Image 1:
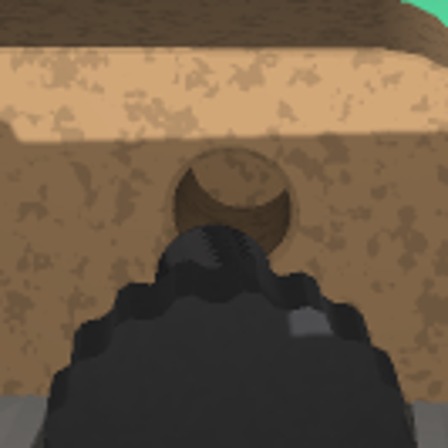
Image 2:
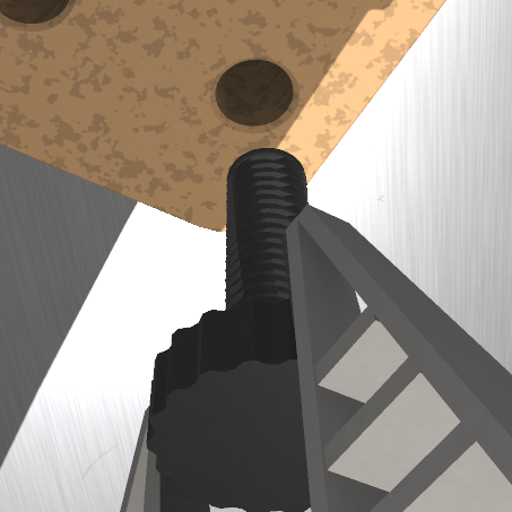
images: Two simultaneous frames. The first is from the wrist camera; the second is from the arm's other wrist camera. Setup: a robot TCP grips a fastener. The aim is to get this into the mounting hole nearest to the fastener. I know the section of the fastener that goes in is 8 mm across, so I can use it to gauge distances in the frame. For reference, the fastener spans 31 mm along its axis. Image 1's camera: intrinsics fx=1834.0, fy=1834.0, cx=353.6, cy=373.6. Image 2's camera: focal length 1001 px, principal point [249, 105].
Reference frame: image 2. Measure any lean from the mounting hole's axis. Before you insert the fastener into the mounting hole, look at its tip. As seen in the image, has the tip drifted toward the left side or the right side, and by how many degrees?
The right side, 3.9 degrees

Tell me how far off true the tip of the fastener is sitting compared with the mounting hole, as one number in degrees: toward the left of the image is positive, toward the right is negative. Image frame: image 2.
-3.9°

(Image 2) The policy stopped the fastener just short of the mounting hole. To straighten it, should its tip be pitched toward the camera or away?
Its tip should be pitched away from the camera.

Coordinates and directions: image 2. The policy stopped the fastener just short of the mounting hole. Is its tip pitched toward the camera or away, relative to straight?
Its tip is pitched toward the camera.

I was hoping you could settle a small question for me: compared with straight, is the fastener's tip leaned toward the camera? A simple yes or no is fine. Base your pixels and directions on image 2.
Yes
